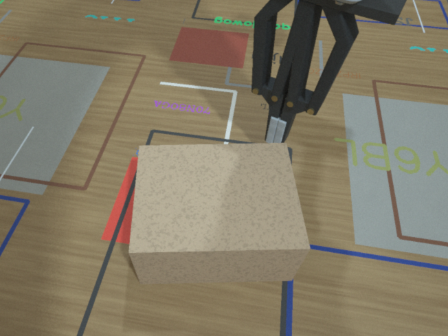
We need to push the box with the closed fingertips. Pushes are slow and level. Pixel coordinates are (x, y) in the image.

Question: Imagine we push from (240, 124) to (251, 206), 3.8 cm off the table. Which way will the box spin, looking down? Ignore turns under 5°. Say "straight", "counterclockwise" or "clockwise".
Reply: clockwise
